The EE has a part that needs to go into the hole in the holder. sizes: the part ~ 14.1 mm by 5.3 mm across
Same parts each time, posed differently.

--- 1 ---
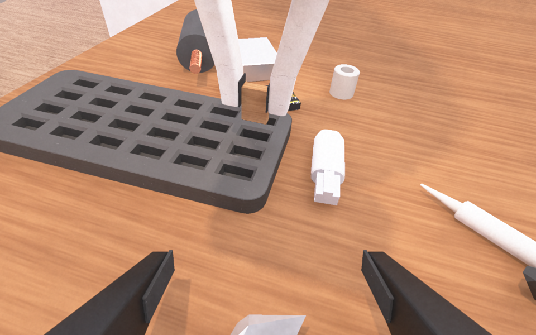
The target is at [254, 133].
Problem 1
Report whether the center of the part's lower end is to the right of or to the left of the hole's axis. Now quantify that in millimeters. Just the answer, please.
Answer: 0.0 mm

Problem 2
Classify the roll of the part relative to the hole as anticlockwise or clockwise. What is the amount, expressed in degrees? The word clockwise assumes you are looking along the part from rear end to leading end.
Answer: 0°

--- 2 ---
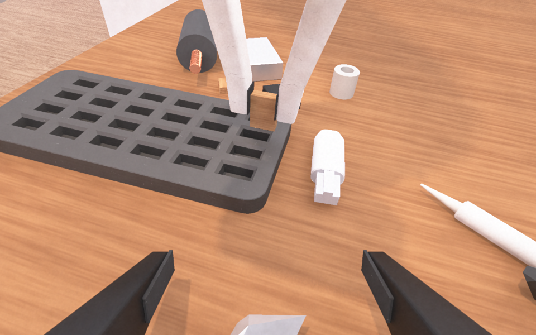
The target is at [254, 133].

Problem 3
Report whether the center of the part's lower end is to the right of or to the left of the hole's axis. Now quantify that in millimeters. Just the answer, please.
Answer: 4.7 mm right

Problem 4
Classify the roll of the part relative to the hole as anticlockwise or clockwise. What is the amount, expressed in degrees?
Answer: 0°

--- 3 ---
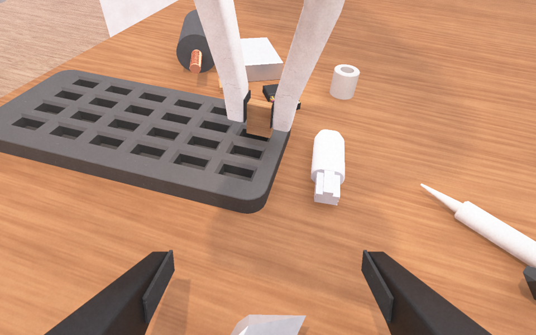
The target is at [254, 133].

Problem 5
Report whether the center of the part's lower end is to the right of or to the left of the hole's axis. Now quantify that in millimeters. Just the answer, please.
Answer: 2.8 mm right

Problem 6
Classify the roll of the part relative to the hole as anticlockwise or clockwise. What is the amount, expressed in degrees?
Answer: 0°

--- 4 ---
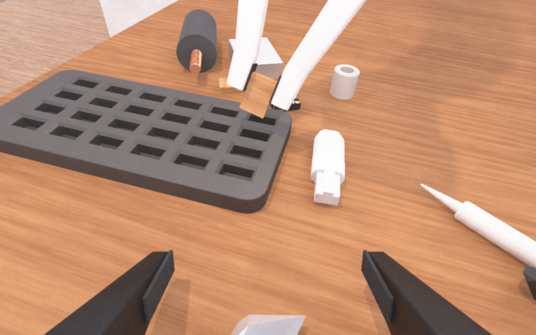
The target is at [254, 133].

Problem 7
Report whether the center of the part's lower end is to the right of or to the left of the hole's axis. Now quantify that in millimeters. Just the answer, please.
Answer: 1.9 mm left

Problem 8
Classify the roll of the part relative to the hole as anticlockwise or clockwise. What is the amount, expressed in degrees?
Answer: 0°

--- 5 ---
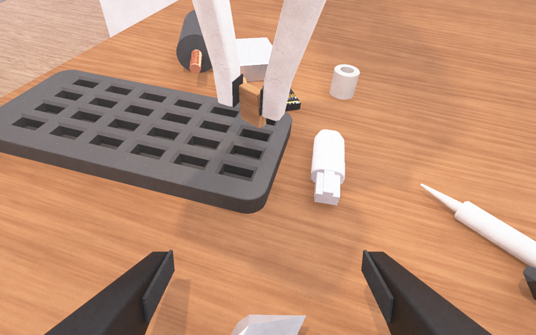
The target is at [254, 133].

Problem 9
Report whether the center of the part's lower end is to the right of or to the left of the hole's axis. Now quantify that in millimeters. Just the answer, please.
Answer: 0.8 mm left

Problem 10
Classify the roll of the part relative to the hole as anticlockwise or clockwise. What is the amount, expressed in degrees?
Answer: 29° clockwise

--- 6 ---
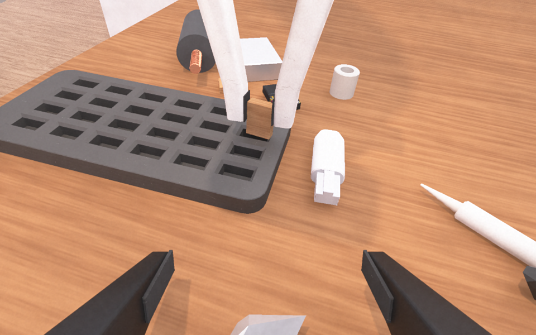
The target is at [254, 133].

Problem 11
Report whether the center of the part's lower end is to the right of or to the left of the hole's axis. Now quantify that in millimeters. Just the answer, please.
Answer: 2.7 mm right

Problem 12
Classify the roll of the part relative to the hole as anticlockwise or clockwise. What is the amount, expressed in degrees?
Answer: 7° clockwise

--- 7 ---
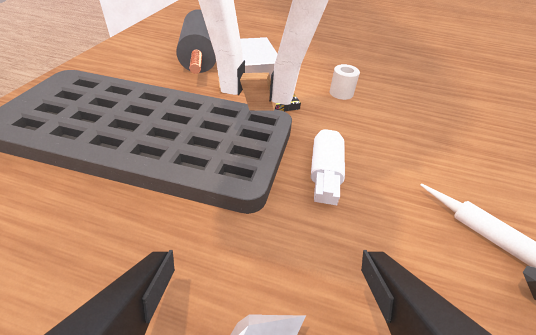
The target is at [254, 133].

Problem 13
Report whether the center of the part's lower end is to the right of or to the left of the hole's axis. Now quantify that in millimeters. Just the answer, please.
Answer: 4.0 mm right

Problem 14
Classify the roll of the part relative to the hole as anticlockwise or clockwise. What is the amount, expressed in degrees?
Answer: 0°

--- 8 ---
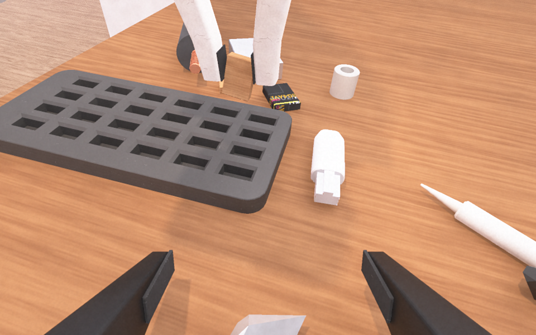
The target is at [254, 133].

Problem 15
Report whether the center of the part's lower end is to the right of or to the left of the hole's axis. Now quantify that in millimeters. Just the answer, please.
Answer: 10.2 mm left

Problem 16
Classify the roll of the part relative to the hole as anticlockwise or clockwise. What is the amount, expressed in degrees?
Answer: 0°
